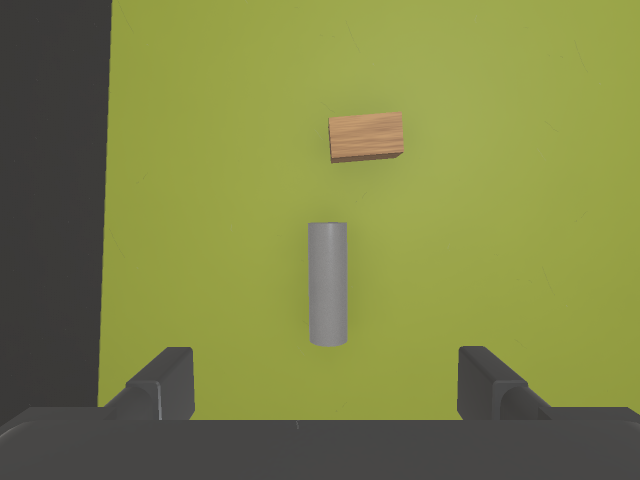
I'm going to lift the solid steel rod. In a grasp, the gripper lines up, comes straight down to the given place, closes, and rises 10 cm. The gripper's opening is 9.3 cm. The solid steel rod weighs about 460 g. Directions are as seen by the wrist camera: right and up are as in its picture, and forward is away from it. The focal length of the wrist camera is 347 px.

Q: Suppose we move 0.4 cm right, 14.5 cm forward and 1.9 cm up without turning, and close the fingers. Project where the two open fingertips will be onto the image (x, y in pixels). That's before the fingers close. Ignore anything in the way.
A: (266, 279) and (387, 279)

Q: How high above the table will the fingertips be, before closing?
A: 0.6 cm

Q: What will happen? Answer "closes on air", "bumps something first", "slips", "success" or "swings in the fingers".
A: success
